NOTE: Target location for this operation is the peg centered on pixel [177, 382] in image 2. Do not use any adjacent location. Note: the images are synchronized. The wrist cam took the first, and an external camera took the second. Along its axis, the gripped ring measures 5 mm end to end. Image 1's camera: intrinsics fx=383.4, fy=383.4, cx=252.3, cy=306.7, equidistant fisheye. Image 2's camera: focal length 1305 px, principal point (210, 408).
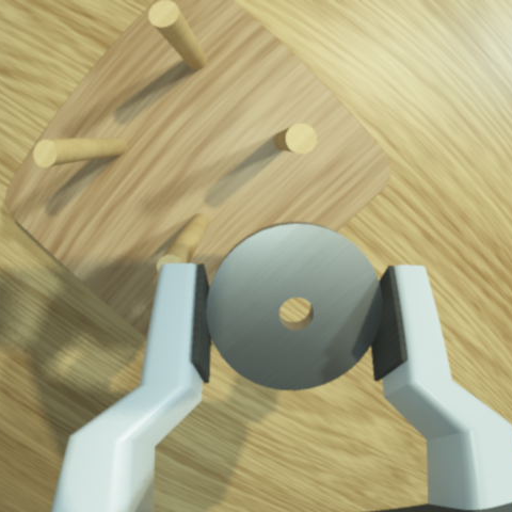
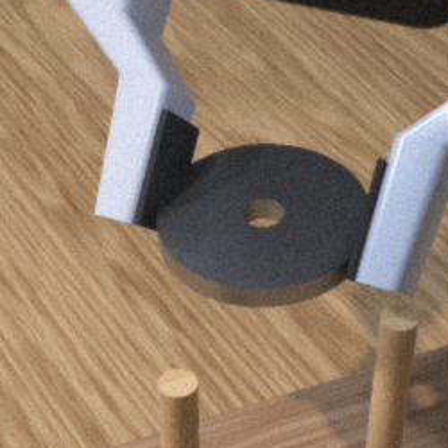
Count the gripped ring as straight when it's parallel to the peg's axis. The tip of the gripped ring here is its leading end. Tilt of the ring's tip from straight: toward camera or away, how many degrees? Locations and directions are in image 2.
Away, 4°
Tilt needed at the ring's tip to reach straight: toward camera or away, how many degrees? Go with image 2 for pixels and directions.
Toward, 4°
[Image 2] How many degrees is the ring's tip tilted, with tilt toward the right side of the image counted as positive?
2°
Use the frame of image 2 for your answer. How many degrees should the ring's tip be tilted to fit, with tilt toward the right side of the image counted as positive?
-2°
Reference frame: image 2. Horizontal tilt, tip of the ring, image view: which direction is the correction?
Left
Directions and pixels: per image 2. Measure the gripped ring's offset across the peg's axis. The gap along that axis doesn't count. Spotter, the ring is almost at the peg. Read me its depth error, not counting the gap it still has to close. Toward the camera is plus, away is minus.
-34.6 mm
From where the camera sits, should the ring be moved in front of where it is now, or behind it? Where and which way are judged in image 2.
in front
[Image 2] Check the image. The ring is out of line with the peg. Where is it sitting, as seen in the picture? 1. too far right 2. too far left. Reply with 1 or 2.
1
